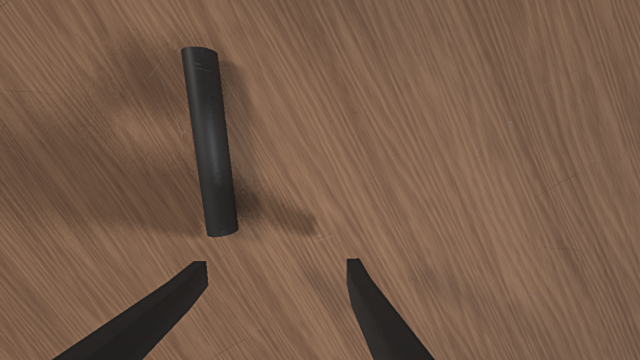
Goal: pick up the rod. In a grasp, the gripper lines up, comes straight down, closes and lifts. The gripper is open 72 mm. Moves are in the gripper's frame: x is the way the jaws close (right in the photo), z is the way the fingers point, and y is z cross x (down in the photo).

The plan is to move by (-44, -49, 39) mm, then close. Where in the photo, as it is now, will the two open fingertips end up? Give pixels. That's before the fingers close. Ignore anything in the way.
(161, 172) and (272, 170)

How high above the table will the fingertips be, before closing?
8 mm

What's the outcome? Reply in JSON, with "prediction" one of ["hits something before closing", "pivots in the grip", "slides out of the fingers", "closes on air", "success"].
{"prediction": "success"}
